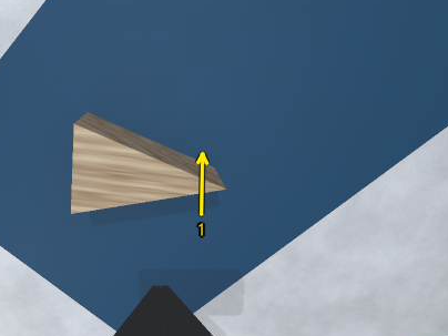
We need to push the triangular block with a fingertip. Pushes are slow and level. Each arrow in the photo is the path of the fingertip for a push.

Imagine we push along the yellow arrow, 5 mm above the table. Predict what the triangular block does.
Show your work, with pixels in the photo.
The push goes from (201, 214) to (202, 154).
In the photo, it goes mostly up.
The center of mass is at (126, 166). Projected to the push's height, it's at (128, 160).
The push's line passes right of the center of mass.
Pushing up, right of the center of mass, turns it counterclockwise.
Answer: It slides, and turns counterclockwise by about 30° (seen from above).
